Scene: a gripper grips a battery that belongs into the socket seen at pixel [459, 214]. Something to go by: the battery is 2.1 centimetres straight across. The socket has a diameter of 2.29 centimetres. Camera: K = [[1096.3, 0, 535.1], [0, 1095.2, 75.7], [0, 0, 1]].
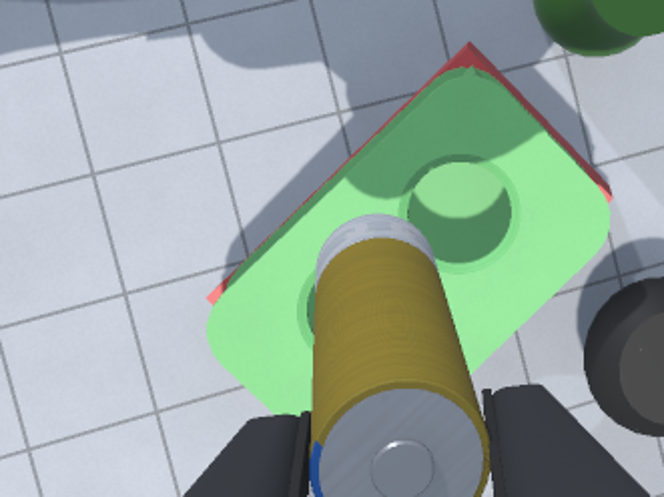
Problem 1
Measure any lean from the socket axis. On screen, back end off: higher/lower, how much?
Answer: Lower, 3°

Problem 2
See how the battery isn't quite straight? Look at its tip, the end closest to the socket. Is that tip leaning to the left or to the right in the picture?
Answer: Left

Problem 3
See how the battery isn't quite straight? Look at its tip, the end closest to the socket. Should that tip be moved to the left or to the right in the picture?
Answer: Right

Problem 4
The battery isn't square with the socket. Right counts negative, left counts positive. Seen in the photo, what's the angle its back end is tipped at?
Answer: -5°

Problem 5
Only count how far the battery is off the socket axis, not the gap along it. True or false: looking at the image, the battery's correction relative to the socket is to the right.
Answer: True

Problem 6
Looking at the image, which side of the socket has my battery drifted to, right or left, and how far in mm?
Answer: Left, 16 mm
